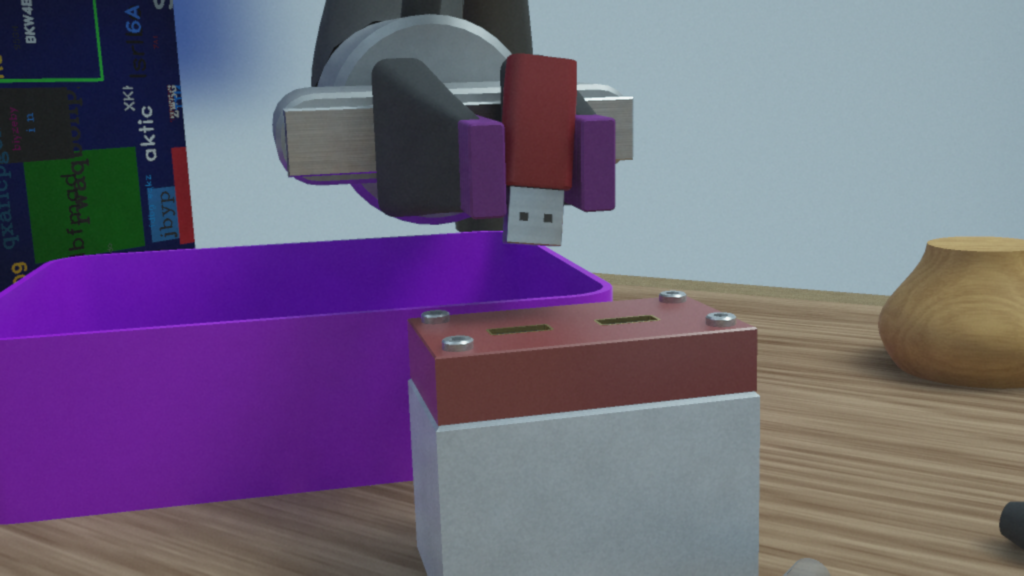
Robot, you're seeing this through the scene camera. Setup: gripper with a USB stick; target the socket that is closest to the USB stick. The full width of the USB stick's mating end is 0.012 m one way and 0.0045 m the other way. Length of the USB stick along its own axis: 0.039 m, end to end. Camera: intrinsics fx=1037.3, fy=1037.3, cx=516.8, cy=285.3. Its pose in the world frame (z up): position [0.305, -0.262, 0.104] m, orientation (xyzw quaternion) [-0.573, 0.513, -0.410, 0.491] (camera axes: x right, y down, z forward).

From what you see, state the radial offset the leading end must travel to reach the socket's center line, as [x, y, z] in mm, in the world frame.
[-7.7, 2.1, 0.0]

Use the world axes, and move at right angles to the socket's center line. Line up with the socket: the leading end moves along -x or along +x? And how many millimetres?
-x, 7.7 mm

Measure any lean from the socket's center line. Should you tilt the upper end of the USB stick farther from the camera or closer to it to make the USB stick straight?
closer

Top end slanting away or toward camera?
away

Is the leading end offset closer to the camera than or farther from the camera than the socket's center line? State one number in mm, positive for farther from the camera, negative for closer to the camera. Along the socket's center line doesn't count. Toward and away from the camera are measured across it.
7.4

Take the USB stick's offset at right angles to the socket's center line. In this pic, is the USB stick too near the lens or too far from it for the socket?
Too far

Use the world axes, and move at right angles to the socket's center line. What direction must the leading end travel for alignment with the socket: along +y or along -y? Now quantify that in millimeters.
+y, 2.1 mm

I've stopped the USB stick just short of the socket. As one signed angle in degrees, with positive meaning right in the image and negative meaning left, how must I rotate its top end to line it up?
-5.0°

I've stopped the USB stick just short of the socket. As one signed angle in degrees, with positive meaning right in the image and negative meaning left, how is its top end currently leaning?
5.0°

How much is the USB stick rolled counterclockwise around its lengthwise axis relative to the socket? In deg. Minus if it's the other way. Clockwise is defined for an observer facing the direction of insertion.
0.0

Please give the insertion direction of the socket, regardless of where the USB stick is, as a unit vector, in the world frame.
[0.00, 0.00, -1.00]

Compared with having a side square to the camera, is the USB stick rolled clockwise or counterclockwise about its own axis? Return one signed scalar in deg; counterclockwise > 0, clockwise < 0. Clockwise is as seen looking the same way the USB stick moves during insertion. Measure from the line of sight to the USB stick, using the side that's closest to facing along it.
14.8
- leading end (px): [531, 244]
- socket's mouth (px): [519, 329]
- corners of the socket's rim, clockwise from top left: [487, 329], [545, 324], [551, 329], [493, 334]
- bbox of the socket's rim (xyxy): [487, 324, 551, 334]
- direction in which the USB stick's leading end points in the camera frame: [-0.06, 1.00, 0.00]
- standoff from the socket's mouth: 16.7 mm
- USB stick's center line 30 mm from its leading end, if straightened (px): [527, 101]
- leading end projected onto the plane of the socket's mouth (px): [534, 321]
